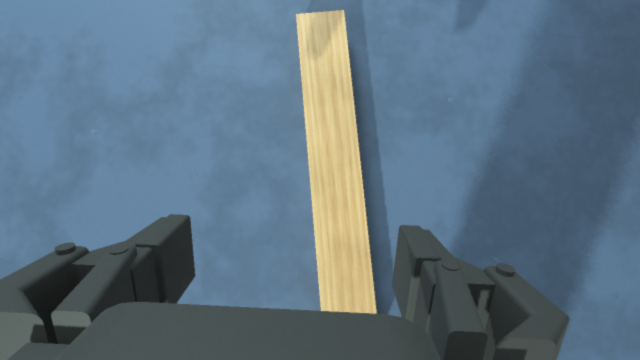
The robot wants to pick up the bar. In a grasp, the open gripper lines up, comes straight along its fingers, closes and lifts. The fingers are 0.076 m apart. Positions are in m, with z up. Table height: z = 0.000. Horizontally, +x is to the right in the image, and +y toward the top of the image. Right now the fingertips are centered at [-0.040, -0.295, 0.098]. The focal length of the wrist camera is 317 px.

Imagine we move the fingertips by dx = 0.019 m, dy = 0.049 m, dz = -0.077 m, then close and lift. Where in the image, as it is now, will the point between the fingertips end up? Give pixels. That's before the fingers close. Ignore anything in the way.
[334, 163]

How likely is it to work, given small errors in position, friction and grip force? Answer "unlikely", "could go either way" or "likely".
likely

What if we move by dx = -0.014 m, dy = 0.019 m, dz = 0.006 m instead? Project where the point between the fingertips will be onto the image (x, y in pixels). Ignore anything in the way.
[254, 201]

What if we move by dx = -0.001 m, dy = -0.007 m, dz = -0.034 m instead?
[297, 260]

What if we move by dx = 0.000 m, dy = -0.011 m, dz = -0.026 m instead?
[298, 271]

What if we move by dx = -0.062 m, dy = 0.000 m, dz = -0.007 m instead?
[141, 250]

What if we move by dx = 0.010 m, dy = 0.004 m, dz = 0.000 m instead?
[320, 242]

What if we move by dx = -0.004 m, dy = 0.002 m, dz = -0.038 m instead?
[293, 240]

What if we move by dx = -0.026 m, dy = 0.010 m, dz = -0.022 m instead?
[241, 224]
